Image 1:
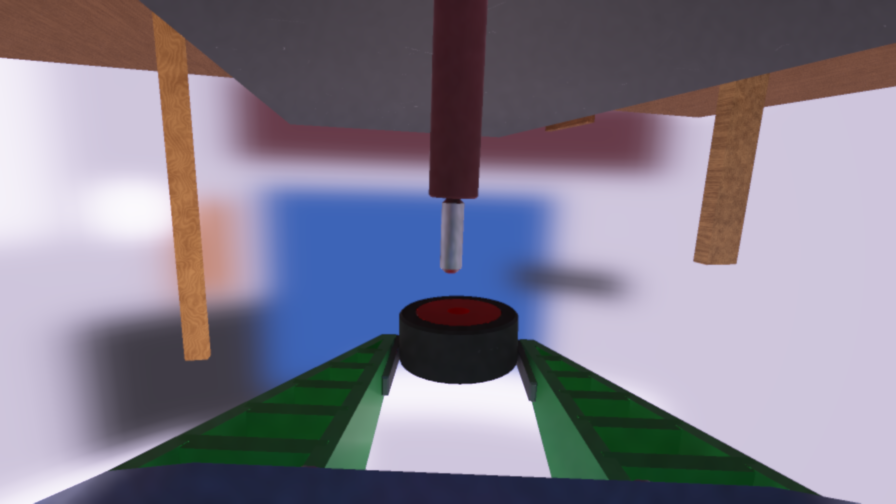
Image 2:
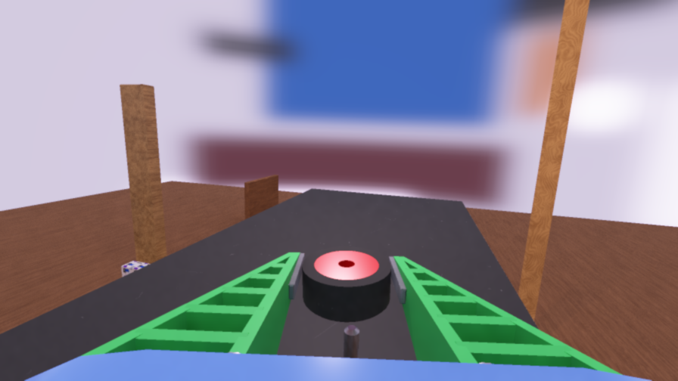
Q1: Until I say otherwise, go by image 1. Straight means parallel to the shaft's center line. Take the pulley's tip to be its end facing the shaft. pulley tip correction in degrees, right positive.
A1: 1.9
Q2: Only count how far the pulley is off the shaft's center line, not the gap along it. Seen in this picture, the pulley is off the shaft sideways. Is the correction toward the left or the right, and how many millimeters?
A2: Toward the left, 2.8 mm
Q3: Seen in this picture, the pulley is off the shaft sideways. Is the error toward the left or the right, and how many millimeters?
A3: Toward the right, 2.8 mm
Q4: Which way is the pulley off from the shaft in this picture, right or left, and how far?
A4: Right, 2.8 mm
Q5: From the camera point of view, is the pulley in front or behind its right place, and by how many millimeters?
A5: Behind, 2.7 mm
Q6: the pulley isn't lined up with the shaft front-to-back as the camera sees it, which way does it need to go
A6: forward, toward the camera
